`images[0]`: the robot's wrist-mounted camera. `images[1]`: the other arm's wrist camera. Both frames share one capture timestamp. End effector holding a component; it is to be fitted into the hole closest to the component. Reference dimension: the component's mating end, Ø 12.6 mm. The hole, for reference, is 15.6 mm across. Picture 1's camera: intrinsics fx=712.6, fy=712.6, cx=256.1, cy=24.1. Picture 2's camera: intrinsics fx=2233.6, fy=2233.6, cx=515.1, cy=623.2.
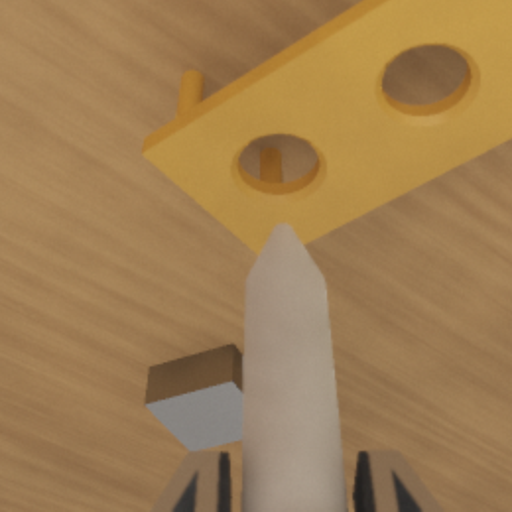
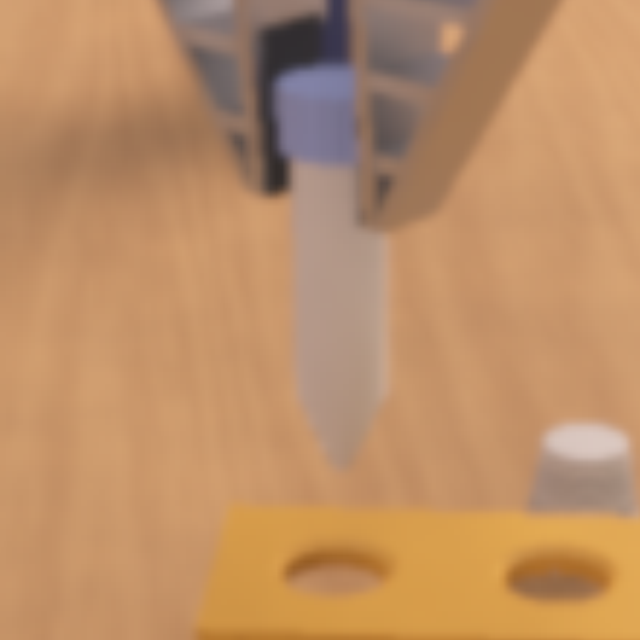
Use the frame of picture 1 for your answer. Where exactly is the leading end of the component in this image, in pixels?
[282, 229]
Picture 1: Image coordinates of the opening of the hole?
[278, 170]
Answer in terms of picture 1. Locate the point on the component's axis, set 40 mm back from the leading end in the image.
[293, 486]
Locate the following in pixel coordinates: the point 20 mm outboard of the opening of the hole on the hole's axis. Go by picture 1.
[282, 256]
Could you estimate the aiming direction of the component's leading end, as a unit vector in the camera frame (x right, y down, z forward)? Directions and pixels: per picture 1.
[0.00, -0.54, 0.84]
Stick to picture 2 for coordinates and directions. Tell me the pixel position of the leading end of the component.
[341, 465]
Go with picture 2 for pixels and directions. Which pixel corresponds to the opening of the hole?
[334, 565]
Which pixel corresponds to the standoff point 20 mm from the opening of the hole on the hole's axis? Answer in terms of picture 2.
[333, 440]
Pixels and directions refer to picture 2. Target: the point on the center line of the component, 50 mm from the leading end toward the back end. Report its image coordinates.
[338, 119]
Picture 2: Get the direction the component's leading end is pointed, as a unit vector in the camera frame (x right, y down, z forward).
[-0.03, 0.87, 0.49]
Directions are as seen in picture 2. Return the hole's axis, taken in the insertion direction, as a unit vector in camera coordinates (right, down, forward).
[-0.03, 0.87, 0.49]
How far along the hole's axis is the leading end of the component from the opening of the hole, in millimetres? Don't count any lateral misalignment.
16 mm
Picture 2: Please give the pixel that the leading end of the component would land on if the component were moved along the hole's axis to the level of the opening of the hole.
[342, 563]
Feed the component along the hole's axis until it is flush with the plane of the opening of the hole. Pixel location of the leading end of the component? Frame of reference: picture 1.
[280, 164]
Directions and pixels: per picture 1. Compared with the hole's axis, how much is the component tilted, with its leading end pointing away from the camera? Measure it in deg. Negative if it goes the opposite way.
0
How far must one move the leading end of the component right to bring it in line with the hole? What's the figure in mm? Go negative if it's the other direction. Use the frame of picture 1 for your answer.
0
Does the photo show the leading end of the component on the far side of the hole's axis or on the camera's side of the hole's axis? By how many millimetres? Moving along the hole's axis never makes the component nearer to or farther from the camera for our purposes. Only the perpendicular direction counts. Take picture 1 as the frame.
Camera's side, 1 mm
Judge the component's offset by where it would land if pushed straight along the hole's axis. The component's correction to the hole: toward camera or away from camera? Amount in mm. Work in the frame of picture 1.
Away from camera, 1 mm.
